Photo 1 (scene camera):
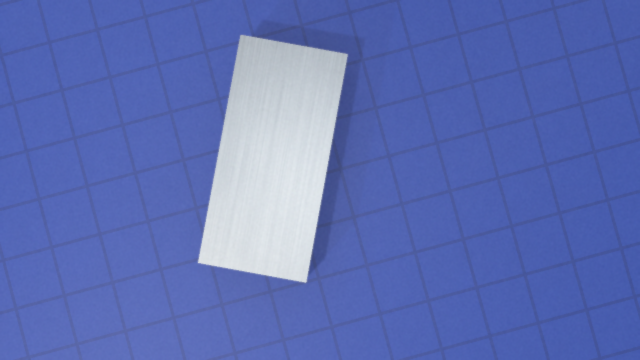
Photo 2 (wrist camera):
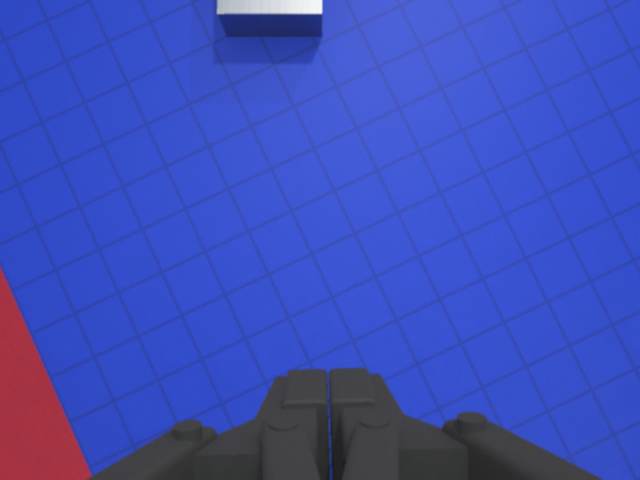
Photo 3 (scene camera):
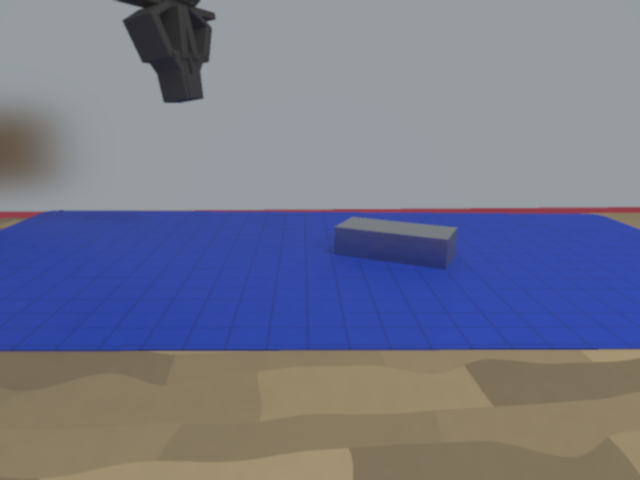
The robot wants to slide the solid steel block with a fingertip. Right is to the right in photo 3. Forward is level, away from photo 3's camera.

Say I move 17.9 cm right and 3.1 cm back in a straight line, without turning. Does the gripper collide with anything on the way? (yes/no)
no
